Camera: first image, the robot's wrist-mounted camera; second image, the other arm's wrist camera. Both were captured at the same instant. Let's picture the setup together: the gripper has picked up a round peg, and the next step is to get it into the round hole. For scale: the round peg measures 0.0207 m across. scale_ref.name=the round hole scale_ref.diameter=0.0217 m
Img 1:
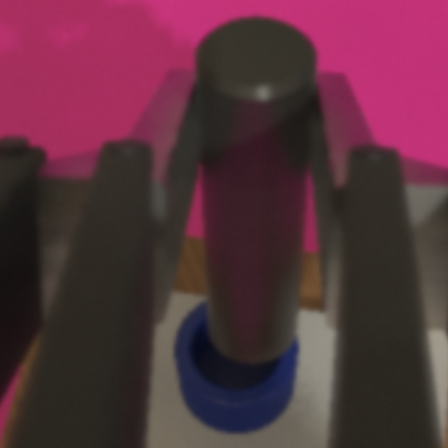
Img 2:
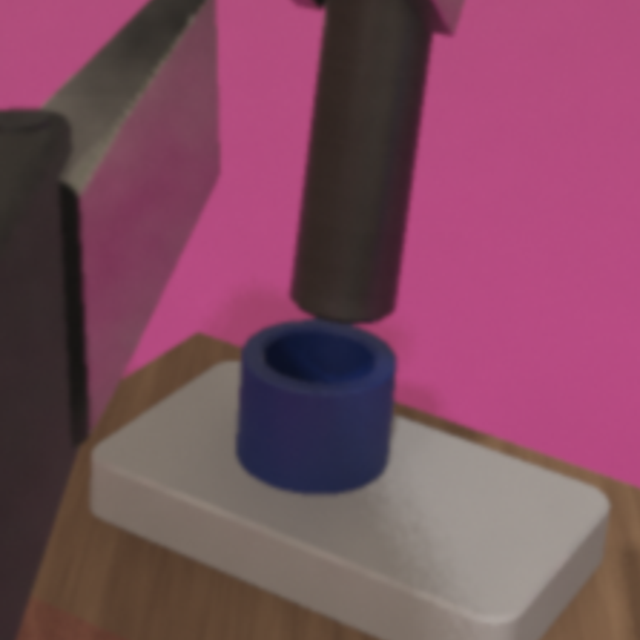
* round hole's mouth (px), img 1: (236, 346)
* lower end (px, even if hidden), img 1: (252, 328)
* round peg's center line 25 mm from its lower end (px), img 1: (253, 264)
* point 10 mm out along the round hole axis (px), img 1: (235, 329)
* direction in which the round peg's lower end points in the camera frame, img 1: [0.05, 0.73, 0.68]
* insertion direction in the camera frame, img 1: [0.06, 0.65, 0.76]
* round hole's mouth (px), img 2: (319, 354)
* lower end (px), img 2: (341, 307)
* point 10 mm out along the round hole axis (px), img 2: (323, 306)
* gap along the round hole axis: 10.9 mm
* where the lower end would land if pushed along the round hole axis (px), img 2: (337, 359)
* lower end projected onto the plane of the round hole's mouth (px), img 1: (252, 347)
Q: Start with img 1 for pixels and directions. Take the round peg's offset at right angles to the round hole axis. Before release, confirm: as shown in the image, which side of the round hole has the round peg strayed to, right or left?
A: Right
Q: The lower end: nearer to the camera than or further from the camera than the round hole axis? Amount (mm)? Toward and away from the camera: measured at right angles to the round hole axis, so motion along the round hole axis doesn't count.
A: 0.3 mm nearer
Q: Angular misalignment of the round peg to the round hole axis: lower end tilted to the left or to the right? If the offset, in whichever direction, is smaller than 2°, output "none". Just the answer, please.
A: none
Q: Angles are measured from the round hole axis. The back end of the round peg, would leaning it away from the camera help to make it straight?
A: No
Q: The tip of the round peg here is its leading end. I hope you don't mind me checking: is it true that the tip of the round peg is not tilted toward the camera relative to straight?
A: No
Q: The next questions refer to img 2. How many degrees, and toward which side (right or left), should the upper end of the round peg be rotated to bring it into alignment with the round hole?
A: 3° to the left
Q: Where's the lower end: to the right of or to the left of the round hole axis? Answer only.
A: right
